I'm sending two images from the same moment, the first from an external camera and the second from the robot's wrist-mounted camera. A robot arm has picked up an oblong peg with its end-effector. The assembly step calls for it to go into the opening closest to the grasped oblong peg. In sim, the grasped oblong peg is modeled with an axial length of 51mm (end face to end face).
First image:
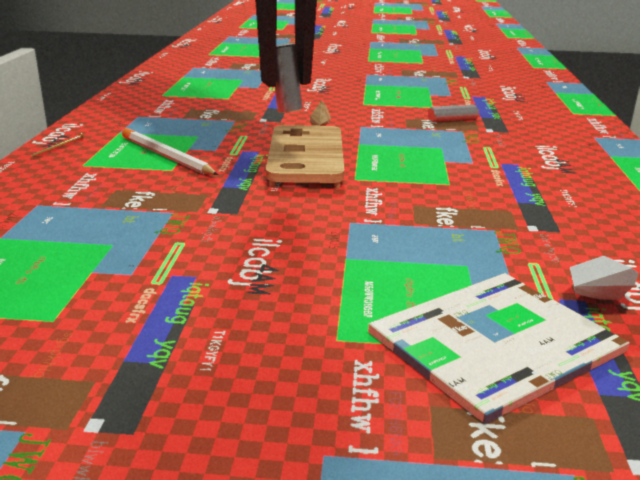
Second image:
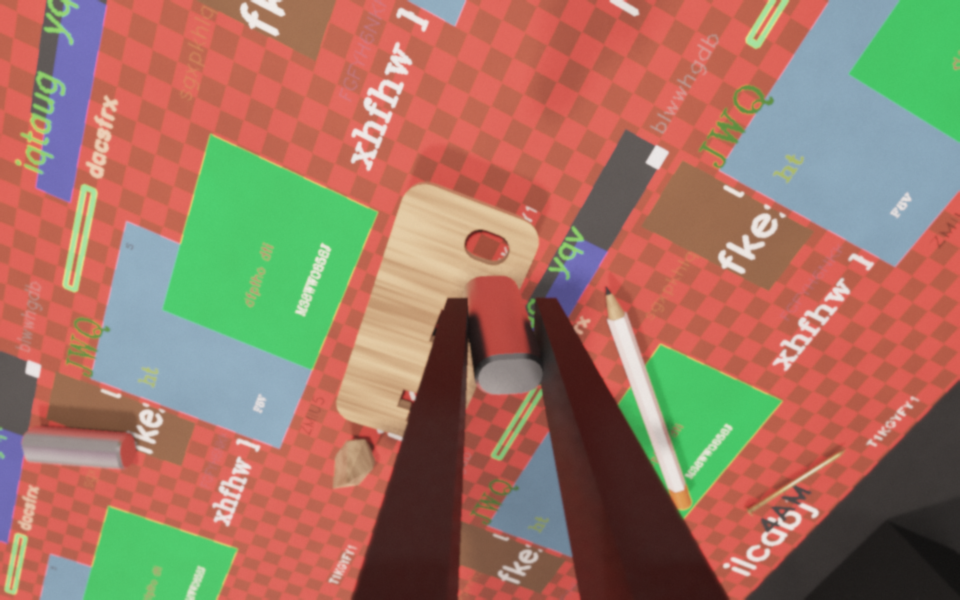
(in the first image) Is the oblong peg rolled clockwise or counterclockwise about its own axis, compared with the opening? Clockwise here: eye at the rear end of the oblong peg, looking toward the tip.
counterclockwise

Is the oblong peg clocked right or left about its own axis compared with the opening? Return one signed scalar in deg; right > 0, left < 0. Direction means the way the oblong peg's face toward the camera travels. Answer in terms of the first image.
+21

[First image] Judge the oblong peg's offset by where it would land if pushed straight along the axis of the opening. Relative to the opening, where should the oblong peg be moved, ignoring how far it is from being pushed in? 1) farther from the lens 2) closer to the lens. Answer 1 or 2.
2

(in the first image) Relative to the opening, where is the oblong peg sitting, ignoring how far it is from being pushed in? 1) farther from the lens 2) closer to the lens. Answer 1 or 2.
1

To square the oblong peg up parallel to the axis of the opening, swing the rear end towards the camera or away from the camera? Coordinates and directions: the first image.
towards

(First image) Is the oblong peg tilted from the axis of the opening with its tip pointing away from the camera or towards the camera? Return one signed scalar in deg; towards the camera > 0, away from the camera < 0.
+5

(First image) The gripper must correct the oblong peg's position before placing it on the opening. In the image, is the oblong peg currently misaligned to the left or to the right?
To the left

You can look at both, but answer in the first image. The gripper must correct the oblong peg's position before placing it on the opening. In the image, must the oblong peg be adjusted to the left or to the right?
To the right

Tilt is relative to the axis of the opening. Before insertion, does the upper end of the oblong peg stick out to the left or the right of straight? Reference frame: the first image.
left
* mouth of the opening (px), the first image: (292, 165)
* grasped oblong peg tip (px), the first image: (290, 110)
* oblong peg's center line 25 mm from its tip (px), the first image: (286, 78)
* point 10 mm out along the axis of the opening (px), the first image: (292, 154)
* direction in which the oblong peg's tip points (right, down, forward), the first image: [0.11, 0.92, 0.37]
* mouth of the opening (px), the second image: (486, 247)
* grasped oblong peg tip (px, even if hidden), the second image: (490, 291)
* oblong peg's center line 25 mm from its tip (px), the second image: (499, 327)
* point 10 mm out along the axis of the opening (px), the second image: (487, 254)
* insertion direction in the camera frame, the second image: [0.00, -0.38, 0.93]
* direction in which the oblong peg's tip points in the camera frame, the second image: [-0.09, -0.49, 0.87]
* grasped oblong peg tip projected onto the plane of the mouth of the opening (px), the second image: (488, 255)
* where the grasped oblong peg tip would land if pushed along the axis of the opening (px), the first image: (290, 164)
